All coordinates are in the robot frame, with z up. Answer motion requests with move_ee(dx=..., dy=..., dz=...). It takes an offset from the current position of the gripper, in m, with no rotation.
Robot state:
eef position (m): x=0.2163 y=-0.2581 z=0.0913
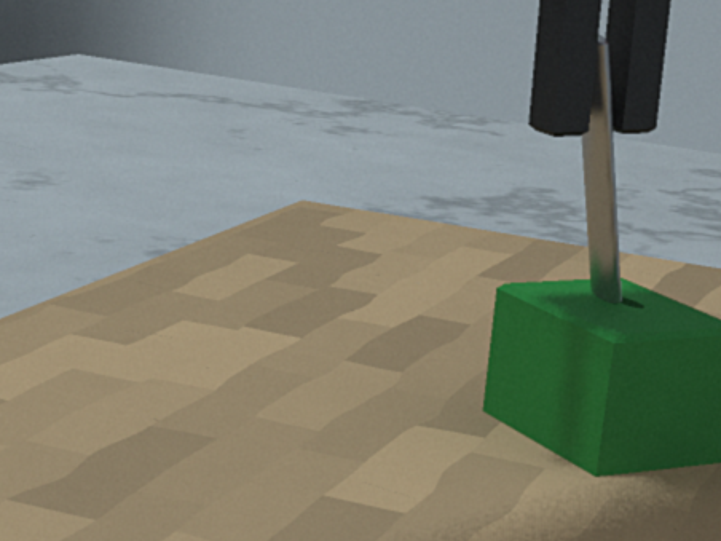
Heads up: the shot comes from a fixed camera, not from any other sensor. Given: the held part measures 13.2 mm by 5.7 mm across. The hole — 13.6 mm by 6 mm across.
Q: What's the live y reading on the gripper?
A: -0.2581 m
